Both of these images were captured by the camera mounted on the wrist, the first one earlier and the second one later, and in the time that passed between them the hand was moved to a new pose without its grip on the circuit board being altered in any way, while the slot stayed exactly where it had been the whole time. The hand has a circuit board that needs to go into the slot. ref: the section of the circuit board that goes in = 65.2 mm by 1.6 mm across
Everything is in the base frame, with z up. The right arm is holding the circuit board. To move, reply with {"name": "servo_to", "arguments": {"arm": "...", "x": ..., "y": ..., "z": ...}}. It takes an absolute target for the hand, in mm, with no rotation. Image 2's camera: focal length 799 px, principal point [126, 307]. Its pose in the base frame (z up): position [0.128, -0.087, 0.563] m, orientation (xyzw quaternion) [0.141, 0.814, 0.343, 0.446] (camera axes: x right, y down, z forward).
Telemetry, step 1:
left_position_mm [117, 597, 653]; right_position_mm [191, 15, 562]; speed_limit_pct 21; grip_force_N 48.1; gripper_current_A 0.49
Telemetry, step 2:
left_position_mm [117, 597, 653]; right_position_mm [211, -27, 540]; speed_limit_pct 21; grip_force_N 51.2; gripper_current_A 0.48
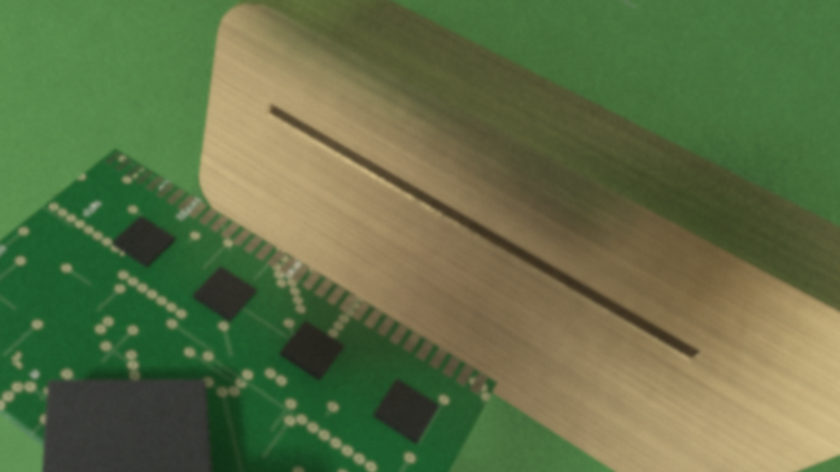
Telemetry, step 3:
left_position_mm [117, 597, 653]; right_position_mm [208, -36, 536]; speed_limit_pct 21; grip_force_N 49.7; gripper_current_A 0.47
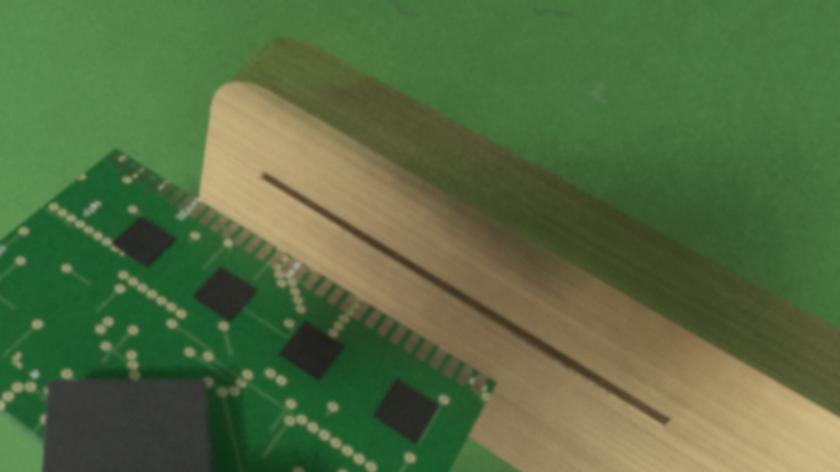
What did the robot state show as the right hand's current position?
[208, -36, 536]
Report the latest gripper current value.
0.47 A
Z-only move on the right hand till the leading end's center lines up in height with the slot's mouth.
{"name": "servo_to", "arguments": {"arm": "right", "x": 208, "y": -36, "z": 525}}
